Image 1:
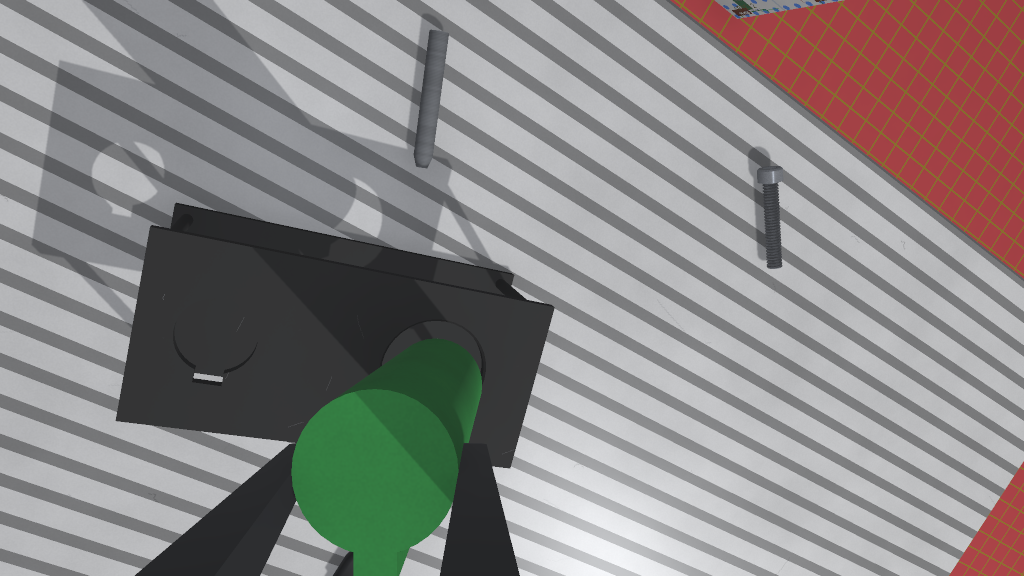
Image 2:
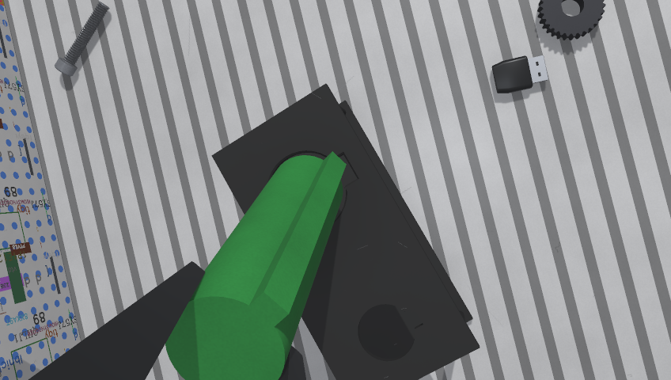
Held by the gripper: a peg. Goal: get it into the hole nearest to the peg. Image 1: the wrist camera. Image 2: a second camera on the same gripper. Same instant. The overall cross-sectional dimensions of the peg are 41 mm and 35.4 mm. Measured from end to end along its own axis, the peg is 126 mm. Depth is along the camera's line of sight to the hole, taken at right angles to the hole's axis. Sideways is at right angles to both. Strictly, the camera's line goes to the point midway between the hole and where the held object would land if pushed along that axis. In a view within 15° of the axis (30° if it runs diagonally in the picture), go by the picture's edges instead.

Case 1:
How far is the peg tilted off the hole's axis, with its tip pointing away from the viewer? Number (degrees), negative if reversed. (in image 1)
19
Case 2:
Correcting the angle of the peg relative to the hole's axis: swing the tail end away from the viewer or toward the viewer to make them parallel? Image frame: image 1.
Away
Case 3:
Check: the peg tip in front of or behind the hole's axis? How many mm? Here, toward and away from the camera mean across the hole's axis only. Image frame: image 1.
2.1 mm behind
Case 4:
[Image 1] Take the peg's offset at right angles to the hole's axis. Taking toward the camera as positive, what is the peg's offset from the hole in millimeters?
-2.1 mm
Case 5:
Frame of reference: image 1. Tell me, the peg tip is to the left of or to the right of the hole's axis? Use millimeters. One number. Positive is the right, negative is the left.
-1.7
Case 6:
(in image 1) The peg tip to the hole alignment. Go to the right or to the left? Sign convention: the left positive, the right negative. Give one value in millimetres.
-1.7
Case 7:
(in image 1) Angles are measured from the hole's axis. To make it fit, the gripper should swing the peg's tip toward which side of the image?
Left
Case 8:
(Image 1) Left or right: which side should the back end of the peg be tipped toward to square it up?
Right
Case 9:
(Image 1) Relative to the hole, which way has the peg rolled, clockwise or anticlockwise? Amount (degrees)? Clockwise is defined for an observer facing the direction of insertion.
13 degrees anticlockwise
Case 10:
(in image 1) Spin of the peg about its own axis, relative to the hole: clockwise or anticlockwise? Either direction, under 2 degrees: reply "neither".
Anticlockwise
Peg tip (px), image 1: (435, 385)
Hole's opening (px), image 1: (433, 371)
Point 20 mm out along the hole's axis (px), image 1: (443, 390)
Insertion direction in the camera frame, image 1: [-0.28, -0.24, 0.93]
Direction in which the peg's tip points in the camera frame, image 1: [0.00, -0.02, 1.00]
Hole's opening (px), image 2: (306, 192)
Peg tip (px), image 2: (307, 189)
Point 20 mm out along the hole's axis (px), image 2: (296, 192)
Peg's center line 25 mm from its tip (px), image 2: (296, 209)
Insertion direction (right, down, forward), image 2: [0.18, -0.01, 0.98]
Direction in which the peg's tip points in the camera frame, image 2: [0.14, -0.36, 0.92]
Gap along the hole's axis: 7.7 mm
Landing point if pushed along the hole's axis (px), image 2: (310, 189)
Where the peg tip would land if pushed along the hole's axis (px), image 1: (432, 377)
